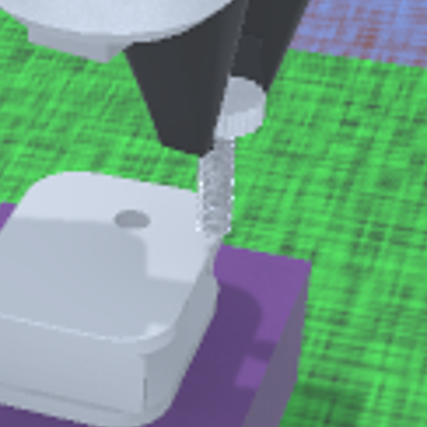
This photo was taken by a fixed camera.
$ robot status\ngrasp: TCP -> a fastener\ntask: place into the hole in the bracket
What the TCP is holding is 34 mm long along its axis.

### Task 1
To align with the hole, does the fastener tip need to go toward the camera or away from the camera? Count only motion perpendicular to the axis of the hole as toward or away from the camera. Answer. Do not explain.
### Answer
Away

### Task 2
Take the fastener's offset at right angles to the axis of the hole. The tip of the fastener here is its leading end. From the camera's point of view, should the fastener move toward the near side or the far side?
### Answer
Toward the far side.

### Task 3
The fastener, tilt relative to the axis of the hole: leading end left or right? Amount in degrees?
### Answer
Right, 2°

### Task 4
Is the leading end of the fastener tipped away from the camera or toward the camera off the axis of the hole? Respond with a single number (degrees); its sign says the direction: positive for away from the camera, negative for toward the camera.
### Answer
-1
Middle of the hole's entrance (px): (131,219)
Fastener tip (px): (213,228)
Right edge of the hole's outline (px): (150,221)
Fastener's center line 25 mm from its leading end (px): (217,130)
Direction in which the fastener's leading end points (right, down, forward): [0.10, 0.83, 0.55]
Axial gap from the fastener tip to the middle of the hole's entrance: 5.4 mm
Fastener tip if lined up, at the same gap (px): (133,200)
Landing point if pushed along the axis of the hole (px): (211,248)
